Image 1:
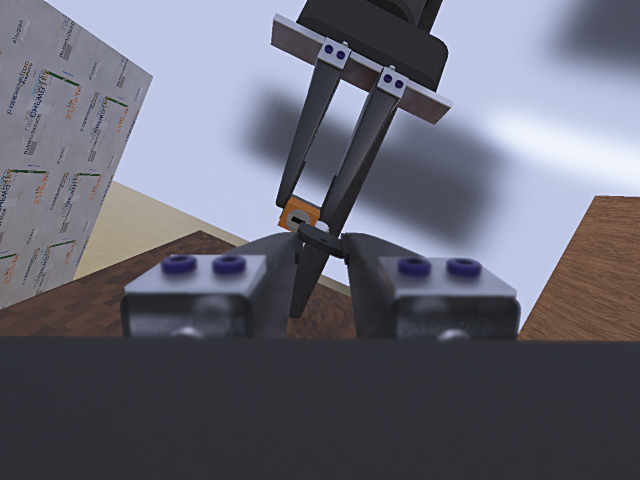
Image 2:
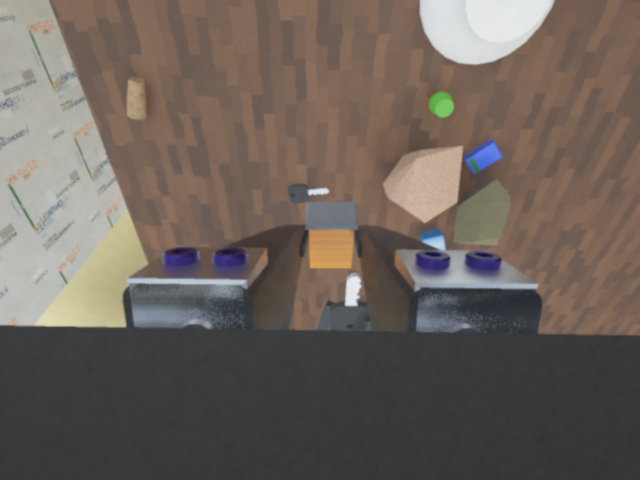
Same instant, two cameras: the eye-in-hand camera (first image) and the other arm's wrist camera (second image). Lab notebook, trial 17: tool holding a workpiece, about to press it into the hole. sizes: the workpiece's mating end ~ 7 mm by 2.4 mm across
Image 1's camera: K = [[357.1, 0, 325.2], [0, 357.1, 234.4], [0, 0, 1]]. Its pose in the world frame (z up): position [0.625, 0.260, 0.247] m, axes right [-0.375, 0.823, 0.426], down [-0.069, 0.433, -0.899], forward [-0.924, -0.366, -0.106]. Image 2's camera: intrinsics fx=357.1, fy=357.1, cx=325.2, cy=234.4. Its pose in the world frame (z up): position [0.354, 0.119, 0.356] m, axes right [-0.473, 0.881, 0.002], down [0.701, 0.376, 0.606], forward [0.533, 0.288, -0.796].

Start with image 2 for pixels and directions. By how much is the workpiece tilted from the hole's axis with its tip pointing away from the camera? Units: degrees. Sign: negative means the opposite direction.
0
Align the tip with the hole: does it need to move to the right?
no
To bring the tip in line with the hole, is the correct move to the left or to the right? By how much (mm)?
left, 12 mm
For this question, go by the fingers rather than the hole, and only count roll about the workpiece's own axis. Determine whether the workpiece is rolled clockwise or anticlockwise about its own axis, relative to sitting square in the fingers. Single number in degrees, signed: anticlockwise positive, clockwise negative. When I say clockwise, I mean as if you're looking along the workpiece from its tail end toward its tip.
-25
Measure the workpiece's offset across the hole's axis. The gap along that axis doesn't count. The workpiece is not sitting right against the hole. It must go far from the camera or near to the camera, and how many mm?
Far from the camera, by 4 mm.
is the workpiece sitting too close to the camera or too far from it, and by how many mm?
too close to the camera, 4 mm
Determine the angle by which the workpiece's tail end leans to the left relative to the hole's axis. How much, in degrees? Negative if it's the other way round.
0
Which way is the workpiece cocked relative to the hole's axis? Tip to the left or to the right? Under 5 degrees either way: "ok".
ok
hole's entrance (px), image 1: (298, 221)
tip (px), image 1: (322, 224)
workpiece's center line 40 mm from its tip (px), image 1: (322, 243)
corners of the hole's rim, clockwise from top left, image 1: (293, 215), (305, 221), (303, 226), (290, 220)
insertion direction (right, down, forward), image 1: [-0.01, -0.22, 0.97]
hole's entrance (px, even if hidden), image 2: (330, 256)
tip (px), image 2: (354, 274)
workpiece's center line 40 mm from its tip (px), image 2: (350, 322)
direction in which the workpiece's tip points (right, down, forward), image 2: [0.01, -0.73, -0.68]
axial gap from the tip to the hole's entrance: 7 mm
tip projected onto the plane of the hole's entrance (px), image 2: (355, 265)
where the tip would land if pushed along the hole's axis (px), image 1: (322, 221)
